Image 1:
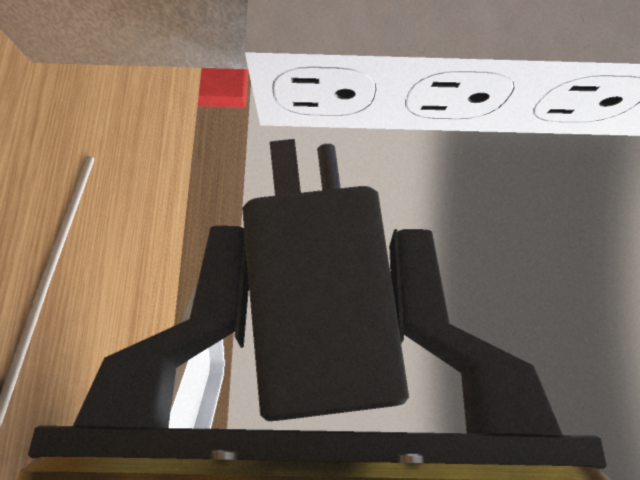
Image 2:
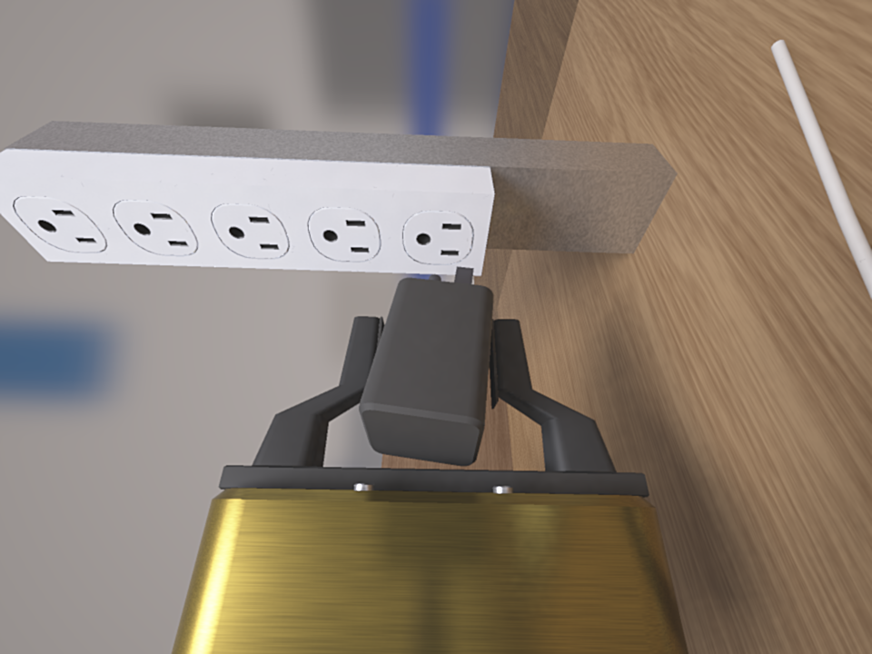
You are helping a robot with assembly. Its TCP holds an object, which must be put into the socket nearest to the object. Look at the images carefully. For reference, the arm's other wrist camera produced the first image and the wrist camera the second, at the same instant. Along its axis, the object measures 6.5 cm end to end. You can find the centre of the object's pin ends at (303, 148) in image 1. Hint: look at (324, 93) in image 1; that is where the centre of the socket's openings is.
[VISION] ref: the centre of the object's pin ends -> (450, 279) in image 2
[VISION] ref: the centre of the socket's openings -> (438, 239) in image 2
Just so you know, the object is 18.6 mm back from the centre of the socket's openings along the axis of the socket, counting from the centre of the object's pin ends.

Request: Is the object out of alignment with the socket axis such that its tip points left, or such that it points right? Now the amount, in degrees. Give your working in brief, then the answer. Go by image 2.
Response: Tip at (450, 279)
50 mm back along its center line: (429, 393)
If it were straight, that would be at (452, 394)
The difference has a component of 23.0 px left
At about 3.41 px/mm, that's 23.0 / 3.41 = 6.7 mm
Its back end leans asin(6.7 / 50) = 8° that way, so its tip points right
=> 8° right
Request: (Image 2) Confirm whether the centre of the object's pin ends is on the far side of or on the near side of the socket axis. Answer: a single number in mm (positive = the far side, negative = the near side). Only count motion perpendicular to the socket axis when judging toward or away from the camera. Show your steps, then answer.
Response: Image 2: tip at (450, 279), socket at (438, 239)
Image 1: tip at (303, 148), socket at (324, 93)
Let g be the gap along the axis, d the offset away from image 2's camera, and s the offset to the right in image 2
s ≈ 5.0 mm
In image 2 it looks 14.6 mm out along the axis: 0.59 g + 0.81 d - 0.02 s = 14.6
In image 1 it looks 13.9 mm out along the axis: 0.87 g - 0.49 d + 0.01 s = 13.9
Solving: g = 18.5 mm, d = 4.6 mm
=> +4.6
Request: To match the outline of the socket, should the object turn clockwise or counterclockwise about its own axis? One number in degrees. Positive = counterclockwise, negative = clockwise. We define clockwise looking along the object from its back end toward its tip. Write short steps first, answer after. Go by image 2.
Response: Across its tip, its midline runs from (429, 277) to (472, 281)
Matched to the socket, that would run from (429, 276) to (472, 282)
So it's rolled about 1° counterclockwise
=> -1
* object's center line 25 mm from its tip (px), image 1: (314, 241)
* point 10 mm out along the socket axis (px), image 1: (323, 126)
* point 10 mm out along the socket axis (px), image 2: (437, 255)
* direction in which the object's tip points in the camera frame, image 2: [0.15, -0.76, 0.64]
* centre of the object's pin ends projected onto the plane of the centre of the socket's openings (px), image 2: (450, 249)
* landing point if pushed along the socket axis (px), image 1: (305, 84)
